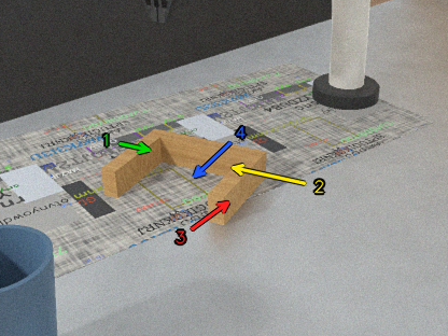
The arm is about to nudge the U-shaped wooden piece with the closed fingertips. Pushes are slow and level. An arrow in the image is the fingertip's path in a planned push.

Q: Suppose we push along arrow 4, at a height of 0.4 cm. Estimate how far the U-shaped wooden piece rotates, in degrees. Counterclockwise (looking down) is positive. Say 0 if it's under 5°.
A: 0
